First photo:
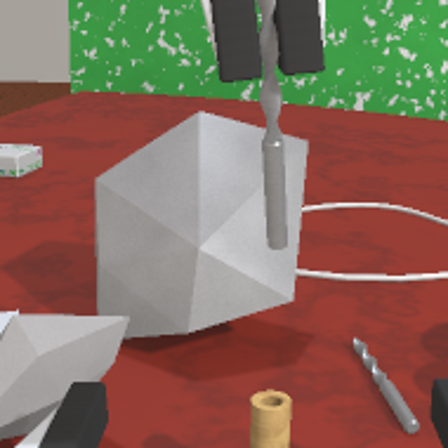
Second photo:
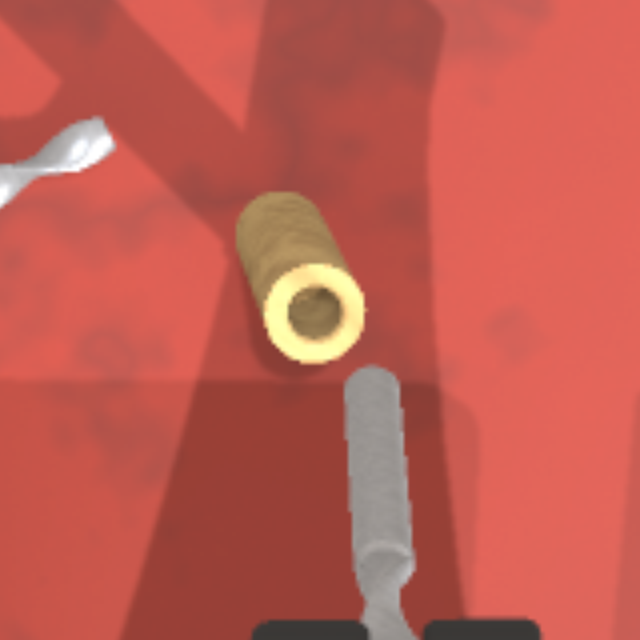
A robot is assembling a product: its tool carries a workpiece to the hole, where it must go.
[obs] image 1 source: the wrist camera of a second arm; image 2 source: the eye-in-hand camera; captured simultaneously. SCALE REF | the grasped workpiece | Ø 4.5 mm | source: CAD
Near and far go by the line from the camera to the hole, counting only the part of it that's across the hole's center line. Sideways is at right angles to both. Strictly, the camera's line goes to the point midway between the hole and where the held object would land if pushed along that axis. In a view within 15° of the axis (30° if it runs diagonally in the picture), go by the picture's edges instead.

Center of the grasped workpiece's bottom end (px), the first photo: [277, 245]
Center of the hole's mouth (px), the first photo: [271, 400]
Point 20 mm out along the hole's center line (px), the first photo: [274, 322]
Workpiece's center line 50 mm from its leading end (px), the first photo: [267, 31]
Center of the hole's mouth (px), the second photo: [315, 313]
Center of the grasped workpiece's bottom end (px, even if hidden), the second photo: [371, 387]
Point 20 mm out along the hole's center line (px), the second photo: [341, 372]
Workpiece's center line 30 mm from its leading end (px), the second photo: [386, 597]
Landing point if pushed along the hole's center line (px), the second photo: [318, 275]
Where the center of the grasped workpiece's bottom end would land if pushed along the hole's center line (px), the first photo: [271, 392]
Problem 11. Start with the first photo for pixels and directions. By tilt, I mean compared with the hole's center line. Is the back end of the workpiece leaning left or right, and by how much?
Left, 4.1°
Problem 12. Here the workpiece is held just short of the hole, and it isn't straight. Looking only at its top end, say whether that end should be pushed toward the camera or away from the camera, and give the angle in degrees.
Away from the camera, 14.7°
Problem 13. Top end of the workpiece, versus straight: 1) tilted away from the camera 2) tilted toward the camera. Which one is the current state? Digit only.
2
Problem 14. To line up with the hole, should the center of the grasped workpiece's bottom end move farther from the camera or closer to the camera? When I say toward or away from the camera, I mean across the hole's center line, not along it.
Closer
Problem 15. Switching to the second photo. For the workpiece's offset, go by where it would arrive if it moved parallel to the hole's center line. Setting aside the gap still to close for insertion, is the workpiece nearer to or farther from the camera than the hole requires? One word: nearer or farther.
nearer
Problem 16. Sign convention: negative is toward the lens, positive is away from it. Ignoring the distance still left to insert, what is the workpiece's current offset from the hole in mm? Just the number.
-3.2
